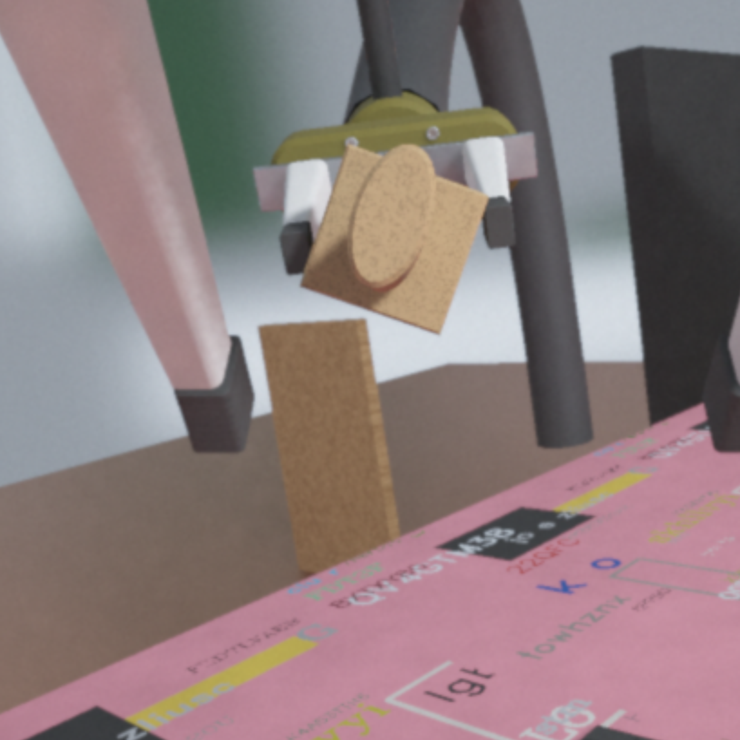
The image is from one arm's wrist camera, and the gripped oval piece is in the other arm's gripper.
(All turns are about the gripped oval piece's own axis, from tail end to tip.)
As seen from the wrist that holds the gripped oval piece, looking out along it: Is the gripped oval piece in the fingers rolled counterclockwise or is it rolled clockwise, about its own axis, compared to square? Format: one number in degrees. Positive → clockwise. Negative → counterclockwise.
-27
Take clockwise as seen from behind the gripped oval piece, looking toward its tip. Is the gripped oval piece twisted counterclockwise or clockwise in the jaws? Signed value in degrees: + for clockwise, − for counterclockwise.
-27
